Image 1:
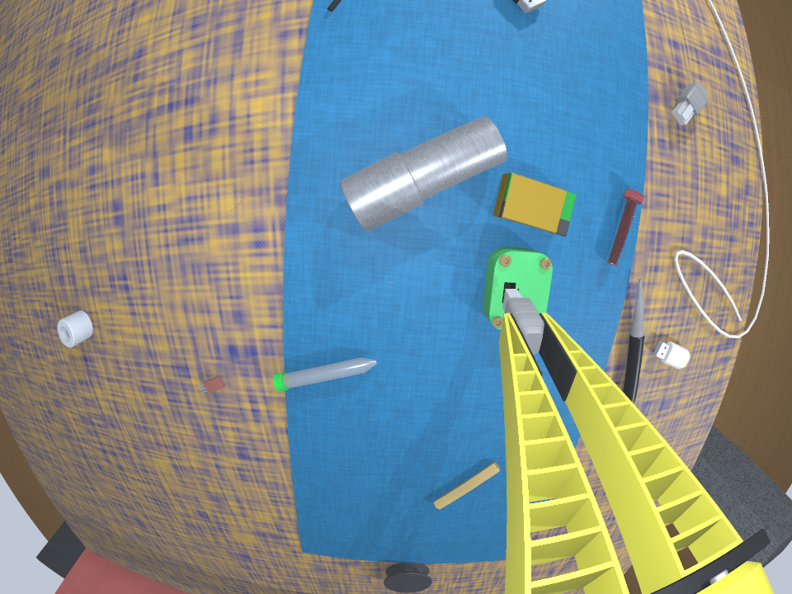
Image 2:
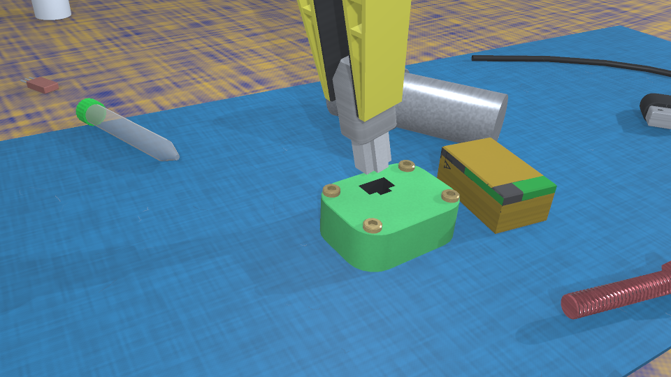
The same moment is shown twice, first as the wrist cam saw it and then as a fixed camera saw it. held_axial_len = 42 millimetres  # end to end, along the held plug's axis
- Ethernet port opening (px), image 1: (509, 292)
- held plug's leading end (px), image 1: (509, 298)
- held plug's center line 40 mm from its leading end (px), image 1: (530, 341)
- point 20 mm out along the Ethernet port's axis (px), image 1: (520, 303)
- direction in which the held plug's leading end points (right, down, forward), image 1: [0.04, -0.45, 0.89]
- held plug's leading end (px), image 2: (373, 164)
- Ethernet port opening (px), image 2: (376, 185)
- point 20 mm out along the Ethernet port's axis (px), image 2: (381, 137)
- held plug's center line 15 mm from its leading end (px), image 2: (369, 129)
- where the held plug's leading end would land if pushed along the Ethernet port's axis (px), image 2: (371, 183)
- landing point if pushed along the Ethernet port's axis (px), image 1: (505, 294)

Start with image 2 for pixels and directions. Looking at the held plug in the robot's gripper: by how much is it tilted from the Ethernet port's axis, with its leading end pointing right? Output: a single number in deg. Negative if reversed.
10.1

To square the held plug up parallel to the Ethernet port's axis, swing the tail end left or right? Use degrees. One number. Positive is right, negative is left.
10.1

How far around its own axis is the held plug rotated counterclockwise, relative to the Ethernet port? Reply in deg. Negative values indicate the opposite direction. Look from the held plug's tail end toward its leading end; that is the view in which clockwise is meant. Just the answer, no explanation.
2.6

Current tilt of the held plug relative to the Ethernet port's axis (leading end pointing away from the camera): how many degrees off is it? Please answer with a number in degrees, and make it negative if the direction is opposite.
6.4

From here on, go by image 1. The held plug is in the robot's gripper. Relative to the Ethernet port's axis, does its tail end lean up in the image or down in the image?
down

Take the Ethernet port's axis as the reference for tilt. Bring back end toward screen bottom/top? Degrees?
Toward screen top, 11.7°

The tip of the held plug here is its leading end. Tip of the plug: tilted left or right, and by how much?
Right by 2.2°

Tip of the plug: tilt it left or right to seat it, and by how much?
Left by 2.2°
